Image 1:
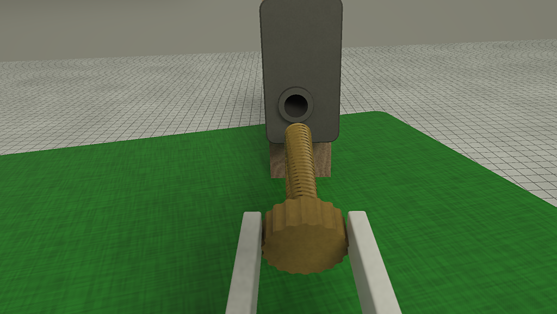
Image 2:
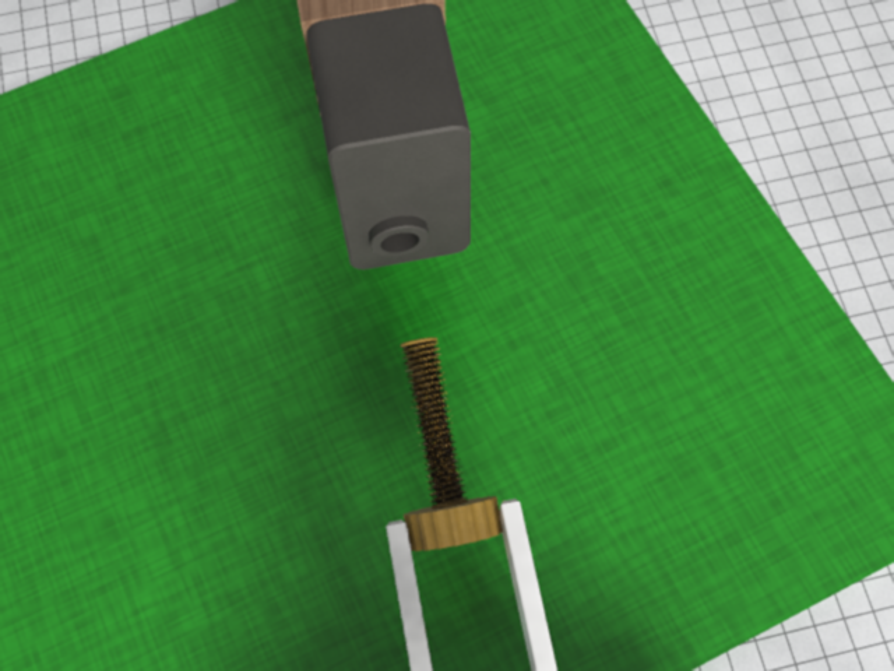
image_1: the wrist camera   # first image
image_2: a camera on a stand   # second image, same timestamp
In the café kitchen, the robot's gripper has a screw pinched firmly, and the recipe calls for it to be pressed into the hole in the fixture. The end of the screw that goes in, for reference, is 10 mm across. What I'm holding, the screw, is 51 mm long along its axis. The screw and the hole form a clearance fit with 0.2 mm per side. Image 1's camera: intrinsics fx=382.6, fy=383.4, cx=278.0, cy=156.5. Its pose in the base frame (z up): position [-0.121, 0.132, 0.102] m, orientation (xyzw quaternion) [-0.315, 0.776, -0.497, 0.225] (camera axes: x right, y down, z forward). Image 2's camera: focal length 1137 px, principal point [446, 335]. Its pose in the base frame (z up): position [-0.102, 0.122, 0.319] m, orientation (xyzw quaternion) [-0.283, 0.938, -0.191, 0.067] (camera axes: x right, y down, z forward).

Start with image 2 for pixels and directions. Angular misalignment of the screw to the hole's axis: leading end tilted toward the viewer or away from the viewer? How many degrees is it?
18° toward
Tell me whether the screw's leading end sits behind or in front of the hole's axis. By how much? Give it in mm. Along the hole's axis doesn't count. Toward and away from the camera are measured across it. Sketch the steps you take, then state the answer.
Image 2: leading end at [418, 340], hole at [400, 242]
Image 1: leading end at [297, 132], hole at [296, 106]
Let g be the gap along the axis, d the offset away from image 2's camera, and s the offset to the right in image 2
s ≈ -0.2 mm
In image 2 it looks 25.4 mm out along the axis: 0.88 g + 0.47 d = 25.4
In image 1 it looks 9.8 mm out along the axis: 0.28 g + 0.96 d + 0.03 s = 9.8
Solving: g = 27.7 mm, d = 2.1 mm
Answer: 2.1 mm behind
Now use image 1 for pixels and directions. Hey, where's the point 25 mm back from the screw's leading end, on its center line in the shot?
[300, 181]
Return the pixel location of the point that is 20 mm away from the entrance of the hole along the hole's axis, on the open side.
[297, 120]
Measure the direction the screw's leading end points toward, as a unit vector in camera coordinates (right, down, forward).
[0.00, -0.67, 0.74]
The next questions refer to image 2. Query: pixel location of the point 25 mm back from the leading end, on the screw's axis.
[436, 437]
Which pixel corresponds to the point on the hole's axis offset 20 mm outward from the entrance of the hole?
[413, 310]
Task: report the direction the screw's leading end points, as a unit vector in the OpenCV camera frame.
[-0.19, -0.98, 0.08]
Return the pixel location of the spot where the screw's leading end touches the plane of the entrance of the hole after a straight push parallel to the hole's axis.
[399, 246]
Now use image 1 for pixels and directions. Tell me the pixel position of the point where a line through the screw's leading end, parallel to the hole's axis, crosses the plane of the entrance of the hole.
[295, 110]
